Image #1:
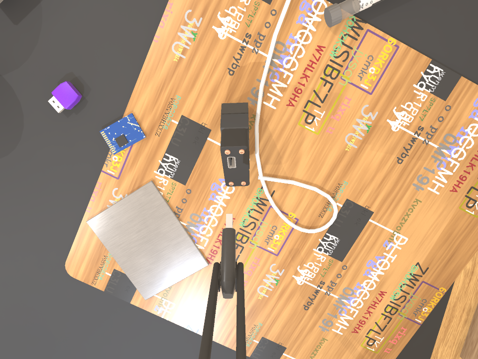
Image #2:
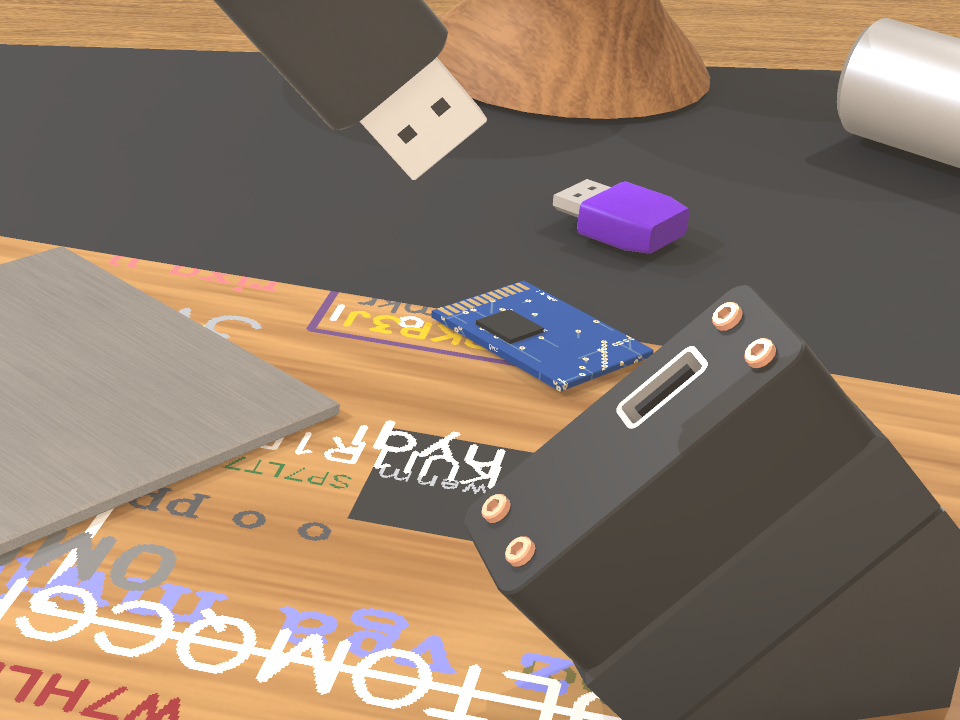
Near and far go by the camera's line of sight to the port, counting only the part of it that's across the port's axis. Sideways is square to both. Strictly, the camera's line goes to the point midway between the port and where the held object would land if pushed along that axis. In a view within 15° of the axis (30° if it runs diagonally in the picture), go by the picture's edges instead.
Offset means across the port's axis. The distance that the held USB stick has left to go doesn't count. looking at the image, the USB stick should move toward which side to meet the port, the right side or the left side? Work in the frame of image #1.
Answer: the right side
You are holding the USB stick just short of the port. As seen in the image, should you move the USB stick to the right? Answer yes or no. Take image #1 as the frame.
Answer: Yes
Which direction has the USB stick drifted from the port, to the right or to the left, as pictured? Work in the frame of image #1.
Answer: It has drifted to the left.
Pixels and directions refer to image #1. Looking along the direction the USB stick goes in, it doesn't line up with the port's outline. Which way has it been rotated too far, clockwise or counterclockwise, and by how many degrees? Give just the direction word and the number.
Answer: clockwise 2.6
